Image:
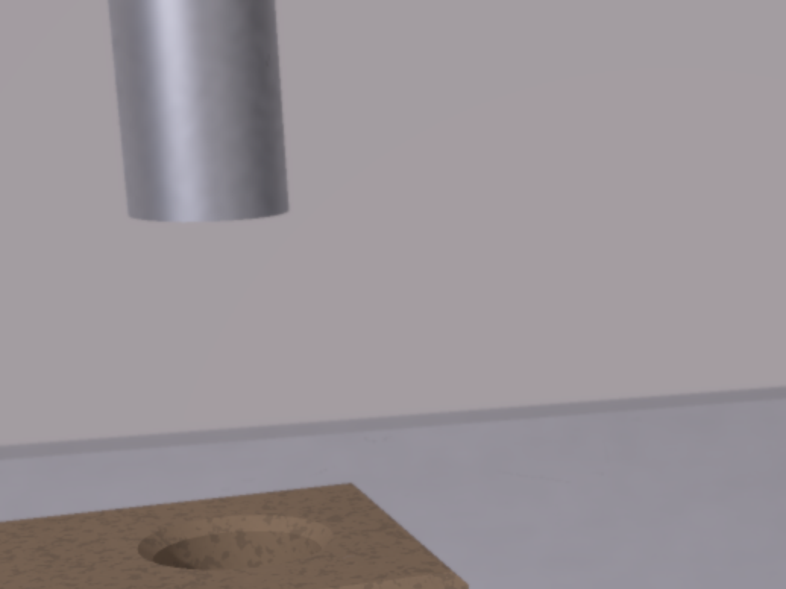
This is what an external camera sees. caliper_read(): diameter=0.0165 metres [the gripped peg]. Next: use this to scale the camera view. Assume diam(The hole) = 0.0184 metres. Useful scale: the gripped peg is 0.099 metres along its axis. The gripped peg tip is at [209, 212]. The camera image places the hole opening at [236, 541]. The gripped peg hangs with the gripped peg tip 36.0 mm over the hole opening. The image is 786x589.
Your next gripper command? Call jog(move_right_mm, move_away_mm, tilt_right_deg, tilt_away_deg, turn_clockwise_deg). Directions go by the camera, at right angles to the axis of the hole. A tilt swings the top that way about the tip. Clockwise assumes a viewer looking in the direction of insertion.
jog(0.2, 0.0, 0, 0, 0)
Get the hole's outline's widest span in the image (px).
169 px
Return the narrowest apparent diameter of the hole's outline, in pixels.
46 px
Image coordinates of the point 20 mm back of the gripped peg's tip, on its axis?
[193, 13]
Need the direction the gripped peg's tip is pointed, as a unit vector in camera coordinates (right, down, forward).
[0.00, 0.95, 0.31]
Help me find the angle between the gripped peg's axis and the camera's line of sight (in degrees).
84 deg
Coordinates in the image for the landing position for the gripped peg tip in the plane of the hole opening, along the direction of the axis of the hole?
[235, 541]
